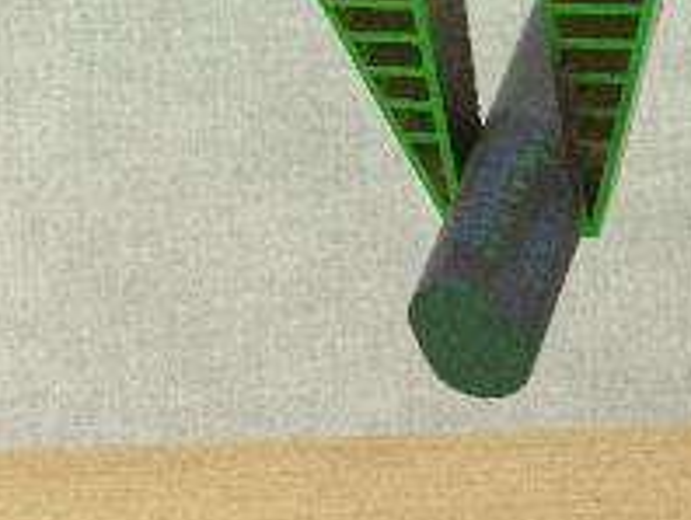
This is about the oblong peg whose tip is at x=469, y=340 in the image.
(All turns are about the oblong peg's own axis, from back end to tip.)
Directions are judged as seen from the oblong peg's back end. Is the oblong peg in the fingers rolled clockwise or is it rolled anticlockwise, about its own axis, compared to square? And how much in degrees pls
clockwise, 17°

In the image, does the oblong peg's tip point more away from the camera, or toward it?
toward

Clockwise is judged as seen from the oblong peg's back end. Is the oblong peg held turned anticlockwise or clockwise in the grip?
clockwise

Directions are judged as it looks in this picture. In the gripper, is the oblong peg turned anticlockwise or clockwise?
anticlockwise
